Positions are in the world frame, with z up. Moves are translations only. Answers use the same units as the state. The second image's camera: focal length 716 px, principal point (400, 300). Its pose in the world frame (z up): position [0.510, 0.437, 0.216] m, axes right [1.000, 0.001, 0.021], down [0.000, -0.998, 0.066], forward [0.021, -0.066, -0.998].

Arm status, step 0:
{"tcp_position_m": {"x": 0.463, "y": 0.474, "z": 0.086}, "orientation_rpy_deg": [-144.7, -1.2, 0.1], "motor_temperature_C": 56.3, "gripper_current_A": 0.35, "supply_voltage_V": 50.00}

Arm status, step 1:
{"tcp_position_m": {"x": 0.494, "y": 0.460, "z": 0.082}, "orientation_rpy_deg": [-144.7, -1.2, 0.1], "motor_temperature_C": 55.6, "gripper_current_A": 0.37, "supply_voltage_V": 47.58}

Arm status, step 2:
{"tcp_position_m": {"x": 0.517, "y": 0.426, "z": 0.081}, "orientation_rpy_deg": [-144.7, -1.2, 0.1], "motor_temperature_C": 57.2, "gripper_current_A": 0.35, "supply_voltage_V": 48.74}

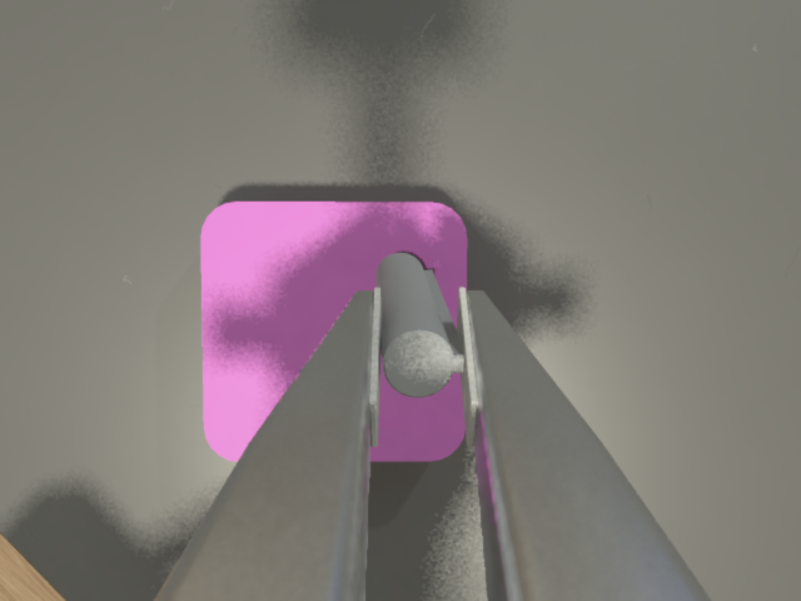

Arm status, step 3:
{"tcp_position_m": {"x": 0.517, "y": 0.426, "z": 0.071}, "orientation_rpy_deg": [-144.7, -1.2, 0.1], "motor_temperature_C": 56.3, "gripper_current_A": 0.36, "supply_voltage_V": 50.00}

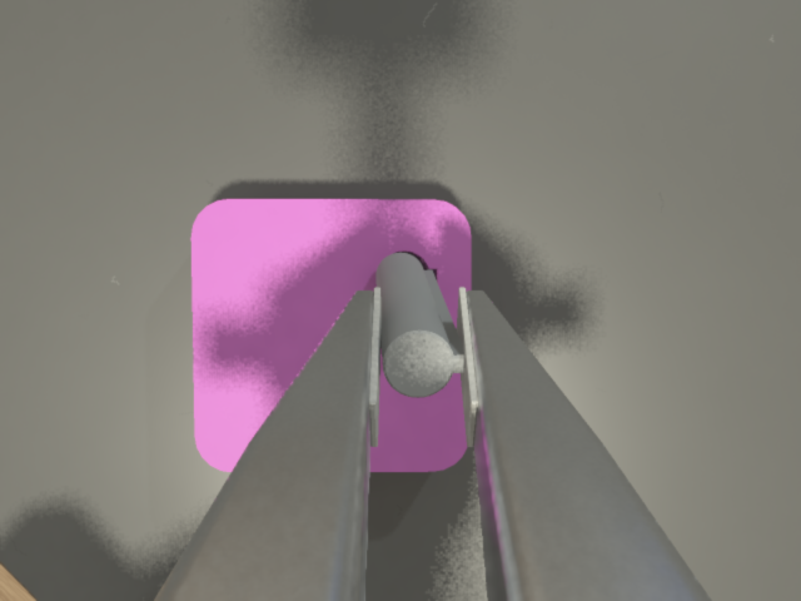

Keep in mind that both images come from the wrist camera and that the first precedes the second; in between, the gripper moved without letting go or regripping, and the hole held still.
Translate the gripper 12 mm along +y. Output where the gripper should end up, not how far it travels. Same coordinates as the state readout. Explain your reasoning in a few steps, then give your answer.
Now at {"x": 0.517, "y": 0.426, "z": 0.071}
Move by {"x": 0.000, "y": 0.012, "z": 0.000}
x: 0.517 + 0.000 = 0.517
y: 0.426 + 0.012 = 0.438
z: 0.071 + 0.000 = 0.071
=> {"x": 0.517, "y": 0.438, "z": 0.071}
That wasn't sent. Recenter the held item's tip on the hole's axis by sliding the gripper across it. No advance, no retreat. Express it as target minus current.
{"x": 0.001, "y": 0.000, "z": 0.000}
